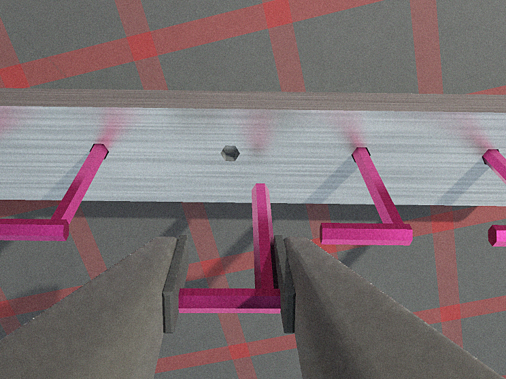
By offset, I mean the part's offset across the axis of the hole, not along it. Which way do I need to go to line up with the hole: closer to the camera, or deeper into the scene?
Closer to the camera.
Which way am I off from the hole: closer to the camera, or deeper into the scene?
Deeper into the scene.
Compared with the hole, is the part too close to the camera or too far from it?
Too far
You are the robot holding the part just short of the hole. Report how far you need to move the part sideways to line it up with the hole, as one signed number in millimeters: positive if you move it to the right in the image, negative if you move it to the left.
-7.7 mm
